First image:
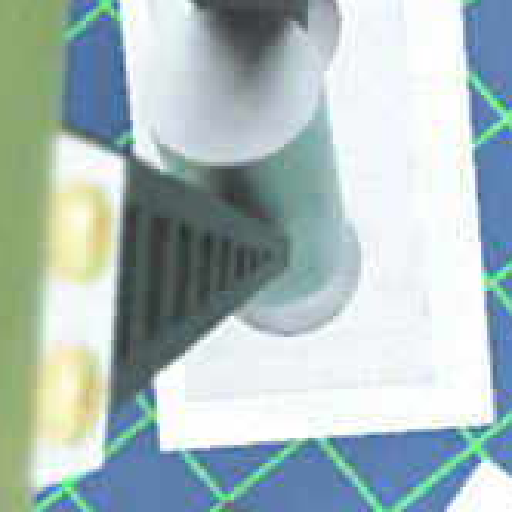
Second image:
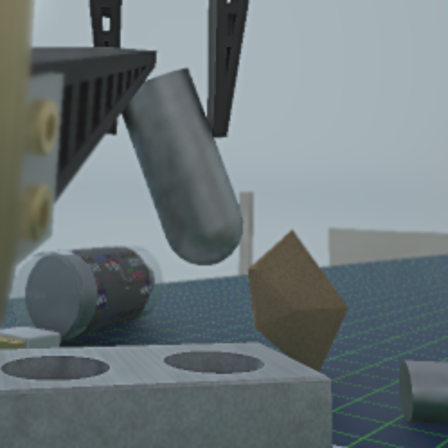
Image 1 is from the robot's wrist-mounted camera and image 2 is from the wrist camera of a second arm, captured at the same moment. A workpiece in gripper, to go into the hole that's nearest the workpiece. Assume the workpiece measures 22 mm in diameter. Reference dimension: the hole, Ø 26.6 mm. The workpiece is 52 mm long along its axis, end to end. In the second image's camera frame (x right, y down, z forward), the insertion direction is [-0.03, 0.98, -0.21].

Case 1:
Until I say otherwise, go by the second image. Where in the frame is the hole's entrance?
(213, 361)

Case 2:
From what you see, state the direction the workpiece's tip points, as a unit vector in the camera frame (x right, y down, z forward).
[0.35, 0.93, -0.09]

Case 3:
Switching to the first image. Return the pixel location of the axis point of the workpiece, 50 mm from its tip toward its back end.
(233, 93)

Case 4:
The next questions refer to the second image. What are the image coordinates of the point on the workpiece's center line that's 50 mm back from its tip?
(154, 90)

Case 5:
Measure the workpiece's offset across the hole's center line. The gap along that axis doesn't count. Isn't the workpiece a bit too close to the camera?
No

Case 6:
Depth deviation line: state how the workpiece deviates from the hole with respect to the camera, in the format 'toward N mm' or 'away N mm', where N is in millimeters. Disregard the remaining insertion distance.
away 2.0 mm

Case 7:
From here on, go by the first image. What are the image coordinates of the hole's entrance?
(286, 261)

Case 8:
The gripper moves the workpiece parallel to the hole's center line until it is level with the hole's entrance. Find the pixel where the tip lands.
(296, 267)

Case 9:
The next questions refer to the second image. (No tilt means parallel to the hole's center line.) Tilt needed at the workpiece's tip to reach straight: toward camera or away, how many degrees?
Toward, 8°

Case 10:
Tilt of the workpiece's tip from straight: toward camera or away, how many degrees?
Away, 8°

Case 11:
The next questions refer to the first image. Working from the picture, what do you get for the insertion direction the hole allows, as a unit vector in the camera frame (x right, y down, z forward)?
[0.06, -0.04, 1.00]

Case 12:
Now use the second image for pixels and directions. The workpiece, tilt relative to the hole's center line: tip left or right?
right

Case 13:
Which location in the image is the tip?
(217, 261)

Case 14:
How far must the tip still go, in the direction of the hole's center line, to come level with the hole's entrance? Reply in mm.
25.0 mm

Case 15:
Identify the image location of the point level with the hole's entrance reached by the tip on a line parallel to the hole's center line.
(215, 360)

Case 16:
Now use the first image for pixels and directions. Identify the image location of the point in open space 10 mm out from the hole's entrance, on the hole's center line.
(280, 260)

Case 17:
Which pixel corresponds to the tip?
(282, 263)
